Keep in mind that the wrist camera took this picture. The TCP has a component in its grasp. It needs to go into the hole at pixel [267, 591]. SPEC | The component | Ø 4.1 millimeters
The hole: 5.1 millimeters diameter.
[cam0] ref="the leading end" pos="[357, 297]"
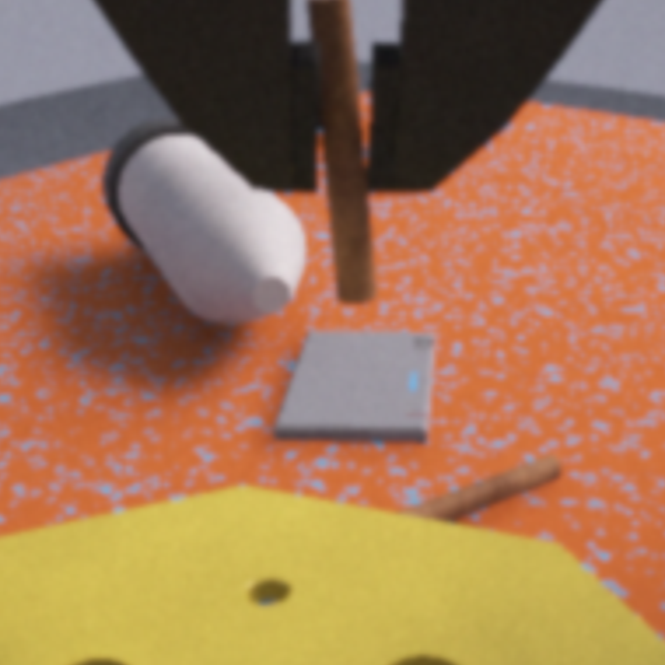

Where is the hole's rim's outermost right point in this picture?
[289, 590]
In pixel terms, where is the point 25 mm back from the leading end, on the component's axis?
[332, 45]
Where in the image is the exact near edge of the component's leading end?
[358, 304]
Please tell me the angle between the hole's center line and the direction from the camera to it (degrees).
57.0 deg
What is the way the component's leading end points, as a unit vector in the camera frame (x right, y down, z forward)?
[0.10, 0.86, 0.50]
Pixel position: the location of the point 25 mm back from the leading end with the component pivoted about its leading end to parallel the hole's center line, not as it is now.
[350, 44]
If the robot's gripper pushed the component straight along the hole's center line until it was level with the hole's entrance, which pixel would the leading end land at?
[364, 599]
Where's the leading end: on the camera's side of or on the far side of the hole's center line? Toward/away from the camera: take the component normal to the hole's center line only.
camera's side
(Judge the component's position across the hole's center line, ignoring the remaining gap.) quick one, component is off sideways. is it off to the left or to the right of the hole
to the right
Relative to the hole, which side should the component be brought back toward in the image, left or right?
Left
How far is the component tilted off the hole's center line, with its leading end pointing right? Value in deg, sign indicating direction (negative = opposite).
3.7
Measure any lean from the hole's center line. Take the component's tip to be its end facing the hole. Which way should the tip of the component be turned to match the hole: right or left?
Left
